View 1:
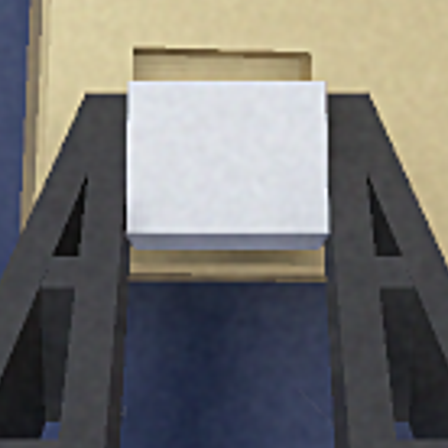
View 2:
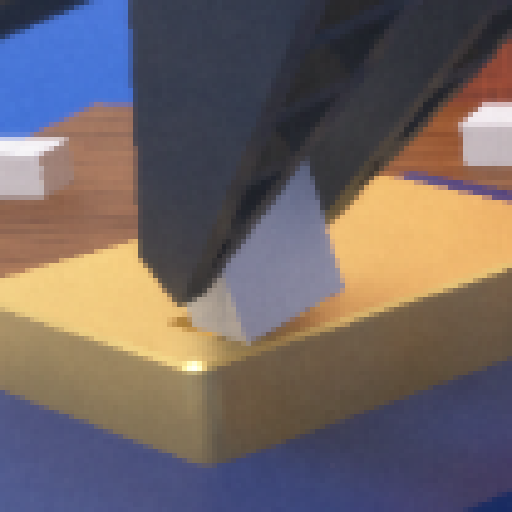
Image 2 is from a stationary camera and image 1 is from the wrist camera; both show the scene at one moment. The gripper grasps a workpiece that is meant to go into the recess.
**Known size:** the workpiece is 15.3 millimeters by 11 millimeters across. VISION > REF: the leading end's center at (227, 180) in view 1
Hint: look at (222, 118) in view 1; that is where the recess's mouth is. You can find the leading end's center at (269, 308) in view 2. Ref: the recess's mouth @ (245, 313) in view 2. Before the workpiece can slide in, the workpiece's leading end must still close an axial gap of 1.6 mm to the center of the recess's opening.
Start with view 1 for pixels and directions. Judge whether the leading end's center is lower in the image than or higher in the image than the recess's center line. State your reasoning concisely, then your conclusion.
Leading end at (227, 180), recess at (222, 118)
Gap along the axis ≈ 1.6 mm
Pushed straight in, it lands at (223, 182)
Its miss has a component of 63.1 px toward the bottom of the picture
Scale that way ≈ 12.27 px/mm
Offset = 63.1 / 12.27 = 5.1 mm
Final answer: Lower

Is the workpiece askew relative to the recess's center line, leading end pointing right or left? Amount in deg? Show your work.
Leading end at (227, 180)
20 mm back along its center line: (227, 155)
If it were straight, that would be at (276, 155)
The difference has a component of 48.5 px left
At about 12.84 px/mm, that's 48.5 / 12.84 = 3.8 mm
Its tail end leans asin(3.8 / 20) = 11° that way, so its leading end points right
Final answer: 11 deg right
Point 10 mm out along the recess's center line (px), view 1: (245, 104)
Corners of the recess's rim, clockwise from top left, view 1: (133, 46), (310, 52), (313, 192), (130, 188)
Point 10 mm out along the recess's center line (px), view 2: (235, 236)
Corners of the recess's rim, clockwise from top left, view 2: (164, 322), (270, 288), (326, 304), (219, 339)
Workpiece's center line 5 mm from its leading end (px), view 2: (258, 272)
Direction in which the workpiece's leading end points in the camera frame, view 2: [0.18, 0.85, 0.49]
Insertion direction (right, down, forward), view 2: [0.06, 0.93, 0.37]
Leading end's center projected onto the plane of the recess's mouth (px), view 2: (271, 320)

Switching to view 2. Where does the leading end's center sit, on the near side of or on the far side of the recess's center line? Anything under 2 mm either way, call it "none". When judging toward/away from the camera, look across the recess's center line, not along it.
Near side

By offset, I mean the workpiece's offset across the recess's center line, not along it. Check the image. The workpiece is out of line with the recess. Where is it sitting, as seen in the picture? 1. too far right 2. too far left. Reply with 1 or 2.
1

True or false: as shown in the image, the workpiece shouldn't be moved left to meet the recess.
False
